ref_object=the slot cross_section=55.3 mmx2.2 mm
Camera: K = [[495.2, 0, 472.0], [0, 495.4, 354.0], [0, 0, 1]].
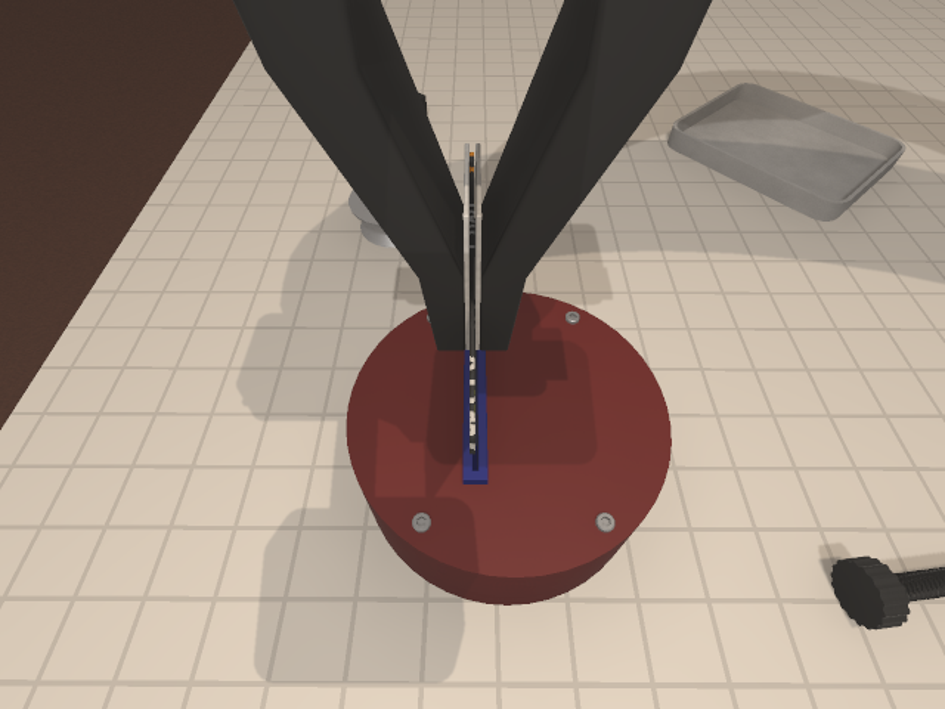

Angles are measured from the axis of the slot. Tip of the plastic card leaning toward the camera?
No
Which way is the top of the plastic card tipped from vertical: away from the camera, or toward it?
toward
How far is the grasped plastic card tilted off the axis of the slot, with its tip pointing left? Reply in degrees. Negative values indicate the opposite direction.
0
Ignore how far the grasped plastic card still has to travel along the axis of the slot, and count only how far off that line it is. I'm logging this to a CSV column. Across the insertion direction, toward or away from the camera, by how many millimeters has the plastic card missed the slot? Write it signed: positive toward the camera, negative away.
-3.0
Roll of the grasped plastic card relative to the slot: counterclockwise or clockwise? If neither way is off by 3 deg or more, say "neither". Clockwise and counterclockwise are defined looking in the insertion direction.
neither
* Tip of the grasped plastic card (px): [474, 356]
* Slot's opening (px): [475, 402]
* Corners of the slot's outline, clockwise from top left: [472, 346], [477, 346], [478, 469], [472, 469]
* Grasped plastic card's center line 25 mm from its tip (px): [474, 346]
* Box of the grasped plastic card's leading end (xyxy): [473, 285, 476, 431]
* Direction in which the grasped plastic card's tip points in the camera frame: [0.01, 0.13, 0.99]
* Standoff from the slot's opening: 25.4 mm
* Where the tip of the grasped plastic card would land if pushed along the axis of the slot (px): [474, 395]
